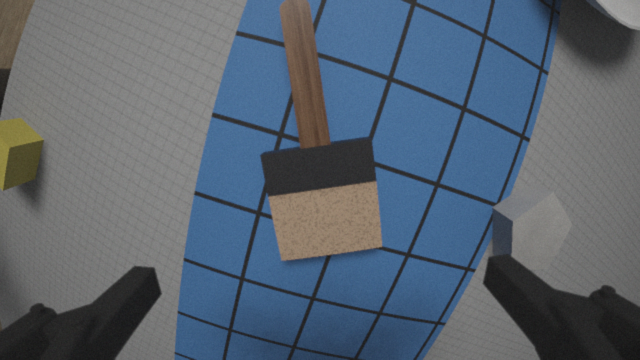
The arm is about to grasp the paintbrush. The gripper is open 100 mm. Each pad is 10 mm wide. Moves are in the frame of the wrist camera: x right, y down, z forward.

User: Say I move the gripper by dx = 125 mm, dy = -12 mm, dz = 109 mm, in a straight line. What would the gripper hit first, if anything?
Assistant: The pentagonal block

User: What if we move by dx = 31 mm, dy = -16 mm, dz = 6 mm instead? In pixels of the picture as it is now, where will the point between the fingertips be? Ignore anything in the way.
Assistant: (424, 225)

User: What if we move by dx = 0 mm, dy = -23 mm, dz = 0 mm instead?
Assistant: (322, 202)

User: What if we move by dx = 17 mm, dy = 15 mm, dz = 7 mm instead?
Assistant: (374, 319)
